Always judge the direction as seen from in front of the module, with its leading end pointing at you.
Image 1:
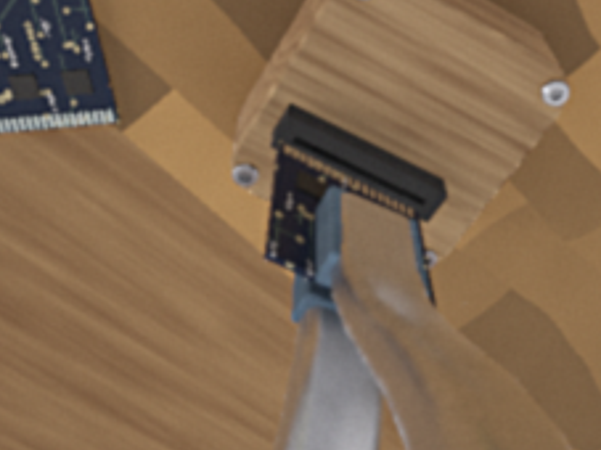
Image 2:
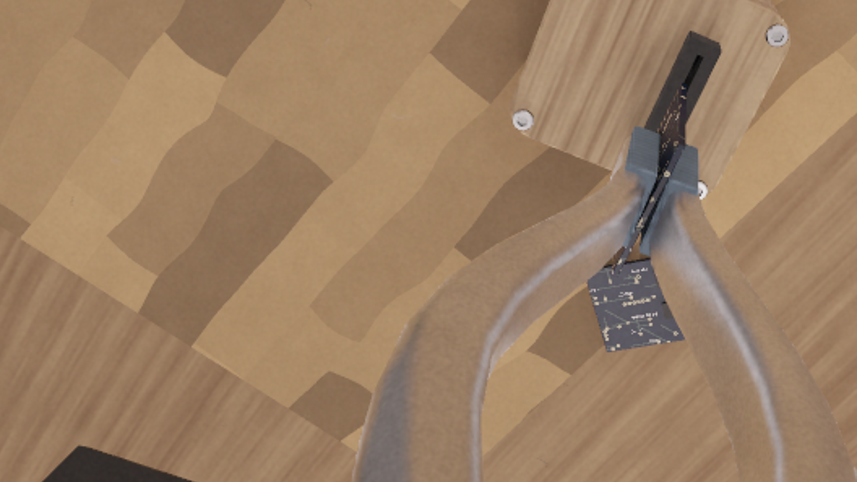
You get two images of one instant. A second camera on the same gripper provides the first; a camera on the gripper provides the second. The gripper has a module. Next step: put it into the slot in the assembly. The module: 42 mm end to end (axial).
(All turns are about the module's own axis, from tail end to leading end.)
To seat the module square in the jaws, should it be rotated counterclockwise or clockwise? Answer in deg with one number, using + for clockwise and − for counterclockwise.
4

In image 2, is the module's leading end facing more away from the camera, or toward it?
away
